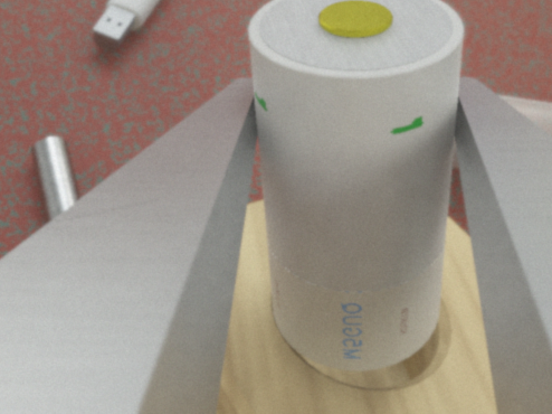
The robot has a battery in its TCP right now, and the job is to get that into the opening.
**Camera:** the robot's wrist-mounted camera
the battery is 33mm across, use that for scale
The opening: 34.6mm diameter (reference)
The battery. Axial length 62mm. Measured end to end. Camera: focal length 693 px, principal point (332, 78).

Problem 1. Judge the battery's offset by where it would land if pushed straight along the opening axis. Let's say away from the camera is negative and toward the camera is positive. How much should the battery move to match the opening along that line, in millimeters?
-4.7 mm
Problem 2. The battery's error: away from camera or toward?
Toward the camera.
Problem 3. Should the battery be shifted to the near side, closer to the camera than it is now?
No
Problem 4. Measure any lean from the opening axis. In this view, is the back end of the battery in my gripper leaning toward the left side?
Yes
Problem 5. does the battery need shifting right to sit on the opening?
yes
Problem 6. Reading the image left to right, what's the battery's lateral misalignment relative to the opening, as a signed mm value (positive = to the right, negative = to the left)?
-1.7 mm
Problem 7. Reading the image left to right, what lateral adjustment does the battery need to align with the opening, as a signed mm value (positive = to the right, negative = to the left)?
+1.7 mm
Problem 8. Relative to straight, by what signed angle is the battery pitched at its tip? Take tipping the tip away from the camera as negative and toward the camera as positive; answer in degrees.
-4°
